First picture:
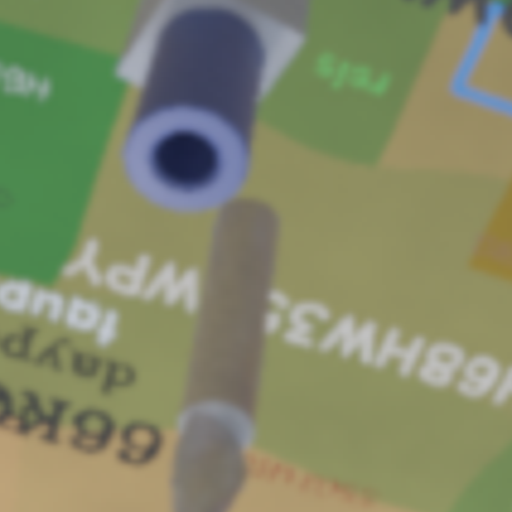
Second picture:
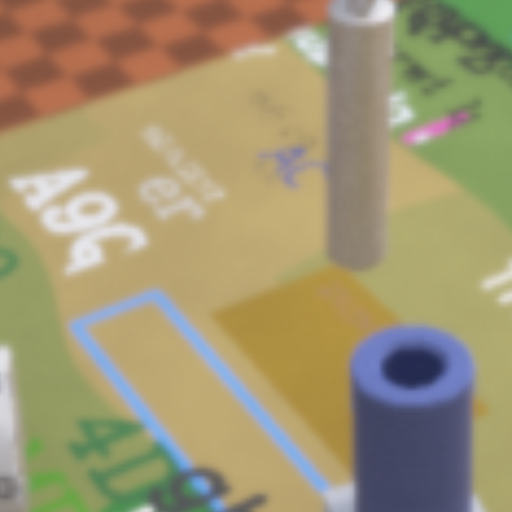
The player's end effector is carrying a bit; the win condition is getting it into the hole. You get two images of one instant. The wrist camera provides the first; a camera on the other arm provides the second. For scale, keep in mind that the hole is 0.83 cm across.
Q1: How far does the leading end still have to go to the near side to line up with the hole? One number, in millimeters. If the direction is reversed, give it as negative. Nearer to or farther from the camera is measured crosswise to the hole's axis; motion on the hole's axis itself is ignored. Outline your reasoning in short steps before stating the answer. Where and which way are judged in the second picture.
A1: The second picture: leading end at (356, 256), hole at (411, 363)
The first picture: leading end at (248, 220), hole at (185, 160)
Let g be the gap along the axis, d the offset away from the second picture's camera, and s the offset to the right in the second picture
s ≈ -7.0 mm
In the second picture it looks 13.8 mm out along the axis: 0.75 g + 0.66 d + 0.01 s = 13.8
In the first picture it looks 9.0 mm across the axis (right is positive): 0.79 d - 0.61 s = 9.0
Solving: g = 13.2 mm, d = 6.0 mm
Final answer: 6.0

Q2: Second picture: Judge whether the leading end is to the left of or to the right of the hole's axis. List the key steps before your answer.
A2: Leading end at (356, 256), hole at (411, 363)
Gap along the axis ≈ 13.2 mm
Pushed straight in, it lands at (358, 334)
Its miss has a component of 53.0 px left
Scale that way ≈ 7.58 px/mm
Offset = 53.0 / 7.58 = 7.0 mm
Final answer: left

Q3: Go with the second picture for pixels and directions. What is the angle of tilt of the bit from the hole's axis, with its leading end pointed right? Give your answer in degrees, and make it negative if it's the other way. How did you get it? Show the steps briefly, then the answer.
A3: Leading end at (356, 256)
30 mm back along its center line: (359, 56)
If it were straight, that would be at (350, 60)
The difference has a component of 9.0 px right
At about 8.27 px/mm, that's 9.0 / 8.27 = 1.1 mm
Its rear end leans asin(1.1 / 30) = 2° that way, so its leading end points left
Final answer: -2

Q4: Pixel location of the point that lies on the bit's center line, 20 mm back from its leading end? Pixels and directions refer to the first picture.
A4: (231, 325)

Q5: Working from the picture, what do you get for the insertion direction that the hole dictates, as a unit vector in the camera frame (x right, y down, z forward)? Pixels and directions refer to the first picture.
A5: [0.03, -0.74, 0.68]

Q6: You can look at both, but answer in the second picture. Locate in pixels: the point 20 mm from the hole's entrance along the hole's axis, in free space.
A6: (410, 241)

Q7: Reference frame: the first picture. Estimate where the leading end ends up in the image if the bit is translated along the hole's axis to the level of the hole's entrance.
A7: (256, 163)
